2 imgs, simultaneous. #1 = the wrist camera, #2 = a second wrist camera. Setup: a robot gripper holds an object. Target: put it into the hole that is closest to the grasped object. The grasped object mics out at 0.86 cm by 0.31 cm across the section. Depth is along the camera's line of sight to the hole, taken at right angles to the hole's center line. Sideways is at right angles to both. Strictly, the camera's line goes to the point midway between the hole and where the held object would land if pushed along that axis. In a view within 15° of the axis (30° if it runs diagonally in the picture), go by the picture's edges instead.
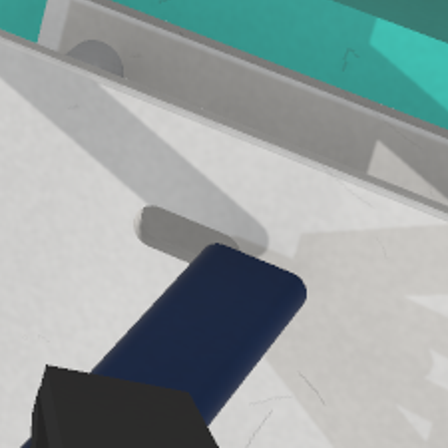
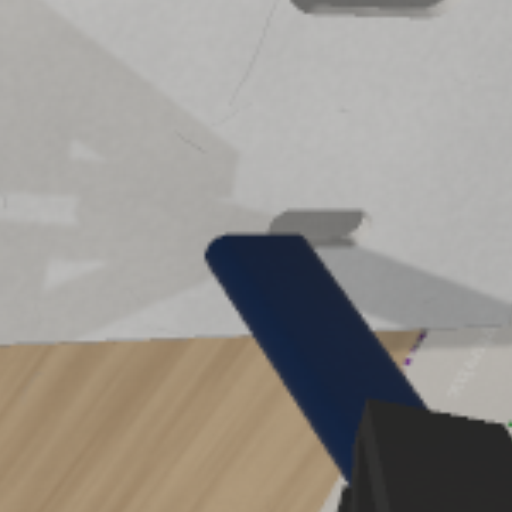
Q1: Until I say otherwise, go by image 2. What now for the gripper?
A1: Shift the object 5.0 mm to the right and 3.7 mm further from the camera. Then slide it straight in.
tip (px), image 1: (253, 276)
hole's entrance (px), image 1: (186, 240)
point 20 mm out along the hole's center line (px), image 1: (84, 347)
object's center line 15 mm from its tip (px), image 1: (182, 360)
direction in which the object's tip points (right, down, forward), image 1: [0.40, -0.25, 0.88]
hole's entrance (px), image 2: (320, 228)
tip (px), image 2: (257, 251)
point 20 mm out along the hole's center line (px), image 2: (426, 372)
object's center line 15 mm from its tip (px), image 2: (331, 361)
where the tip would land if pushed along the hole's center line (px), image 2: (246, 236)
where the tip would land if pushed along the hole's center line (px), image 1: (263, 265)
